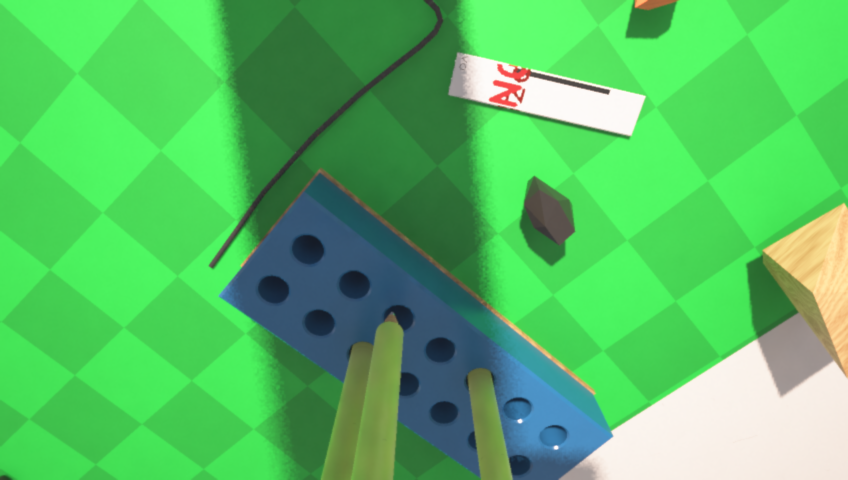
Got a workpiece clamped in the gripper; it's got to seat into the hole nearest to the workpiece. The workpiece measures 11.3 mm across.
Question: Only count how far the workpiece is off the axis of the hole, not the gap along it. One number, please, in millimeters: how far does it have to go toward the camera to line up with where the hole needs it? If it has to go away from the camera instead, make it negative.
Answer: -3.1 mm
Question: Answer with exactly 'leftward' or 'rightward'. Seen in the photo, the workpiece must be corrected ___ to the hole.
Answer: rightward
